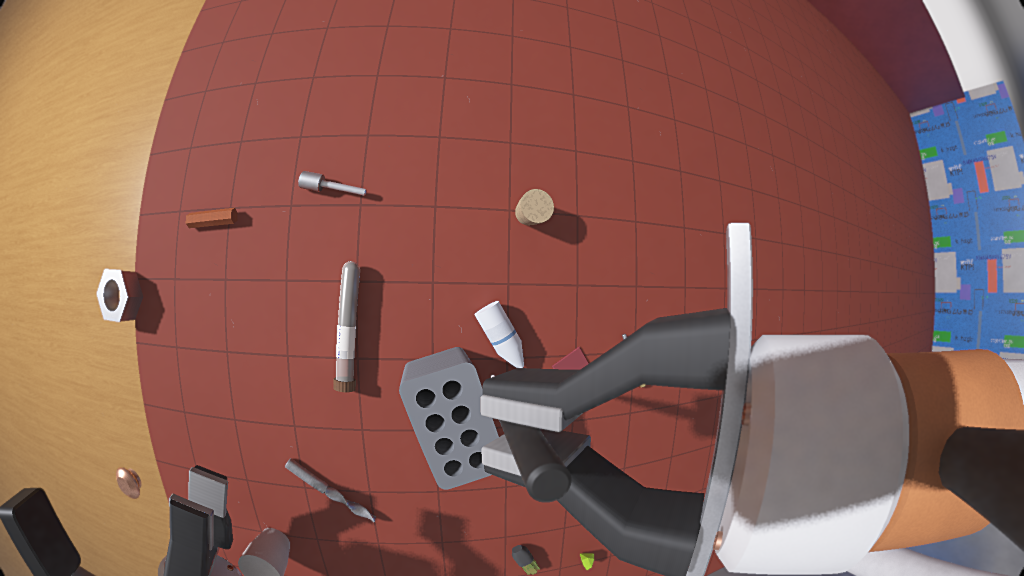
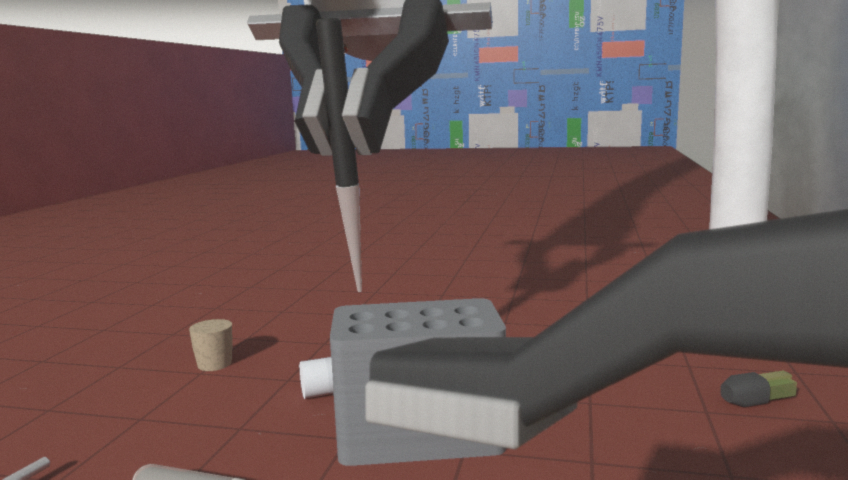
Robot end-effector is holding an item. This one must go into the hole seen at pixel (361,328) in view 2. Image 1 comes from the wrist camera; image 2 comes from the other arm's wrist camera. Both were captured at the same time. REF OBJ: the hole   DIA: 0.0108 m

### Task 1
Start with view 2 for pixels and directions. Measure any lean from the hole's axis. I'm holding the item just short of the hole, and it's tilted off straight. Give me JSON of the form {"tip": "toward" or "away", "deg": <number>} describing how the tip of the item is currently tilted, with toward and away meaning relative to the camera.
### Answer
{"tip": "away", "deg": 4}
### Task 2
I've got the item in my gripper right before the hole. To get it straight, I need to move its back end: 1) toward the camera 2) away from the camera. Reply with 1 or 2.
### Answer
2
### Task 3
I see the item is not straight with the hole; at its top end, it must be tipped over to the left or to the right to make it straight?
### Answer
It must be tipped to the right.
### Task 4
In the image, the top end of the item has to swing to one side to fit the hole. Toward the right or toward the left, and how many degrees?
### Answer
Toward the right, 3°
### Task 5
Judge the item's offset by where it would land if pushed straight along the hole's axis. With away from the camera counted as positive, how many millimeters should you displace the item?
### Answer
-37.3 mm
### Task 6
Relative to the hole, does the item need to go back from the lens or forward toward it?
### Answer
Forward toward the lens, 37.3 mm.
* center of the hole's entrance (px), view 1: (425,398)
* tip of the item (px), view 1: (492,376)
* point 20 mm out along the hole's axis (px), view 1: (426,410)
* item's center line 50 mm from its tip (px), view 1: (506,402)
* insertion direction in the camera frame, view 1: [-0.23, 0.00, 0.97]
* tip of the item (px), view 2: (359,291)
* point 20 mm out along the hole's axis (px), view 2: (359,280)
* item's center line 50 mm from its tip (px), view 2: (347,183)
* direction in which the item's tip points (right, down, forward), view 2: [0.08, 0.95, 0.29]
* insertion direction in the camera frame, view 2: [0.03, 0.97, 0.22]
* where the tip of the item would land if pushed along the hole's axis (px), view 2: (360,299)
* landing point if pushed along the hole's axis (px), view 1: (491,374)
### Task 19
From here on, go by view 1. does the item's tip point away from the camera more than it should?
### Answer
yes
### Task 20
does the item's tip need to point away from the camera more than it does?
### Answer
no
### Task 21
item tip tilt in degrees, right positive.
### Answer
4
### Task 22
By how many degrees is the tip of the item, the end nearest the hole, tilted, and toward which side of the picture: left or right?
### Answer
4° to the right
